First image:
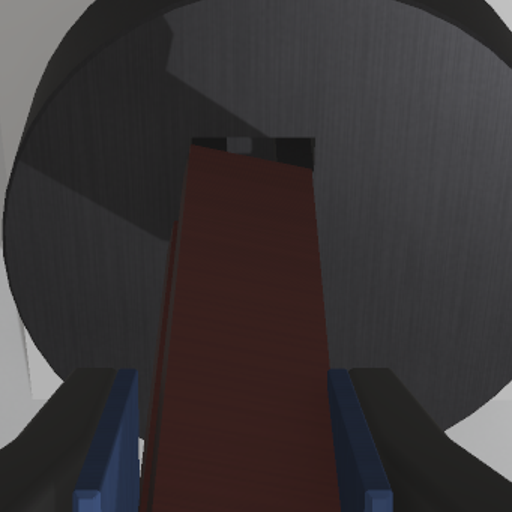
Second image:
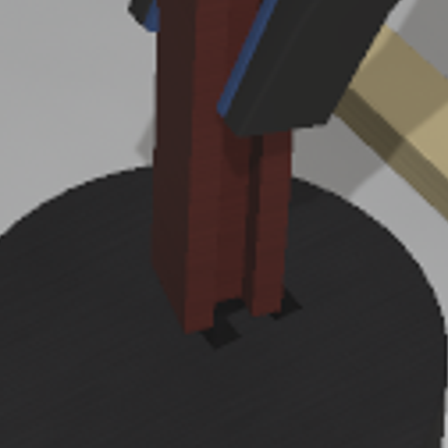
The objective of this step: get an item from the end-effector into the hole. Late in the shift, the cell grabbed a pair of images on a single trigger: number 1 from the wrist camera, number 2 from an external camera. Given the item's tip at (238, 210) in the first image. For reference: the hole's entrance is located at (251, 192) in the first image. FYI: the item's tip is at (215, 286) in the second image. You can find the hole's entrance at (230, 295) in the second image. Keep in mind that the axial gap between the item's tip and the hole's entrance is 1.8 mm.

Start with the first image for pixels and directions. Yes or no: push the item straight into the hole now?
No. Swing the item's rear end 3 degrees farther from the camera, pivoting on its leading end. Roll it 12 degrees counterclockwise, as seen from its rear end. Shift the item 2 mm right and 2 mm closer to the camera. Then slide it straight in.

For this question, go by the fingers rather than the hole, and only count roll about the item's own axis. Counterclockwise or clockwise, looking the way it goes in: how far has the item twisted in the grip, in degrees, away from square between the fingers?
clockwise, 12 degrees
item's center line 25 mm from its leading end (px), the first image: (235, 306)
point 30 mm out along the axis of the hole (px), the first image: (253, 319)
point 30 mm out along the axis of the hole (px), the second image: (229, 181)
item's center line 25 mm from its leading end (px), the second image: (220, 186)
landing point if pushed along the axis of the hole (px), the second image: (215, 292)
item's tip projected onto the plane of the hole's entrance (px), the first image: (238, 204)

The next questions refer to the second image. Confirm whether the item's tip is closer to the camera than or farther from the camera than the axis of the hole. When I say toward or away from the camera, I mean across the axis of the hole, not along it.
farther
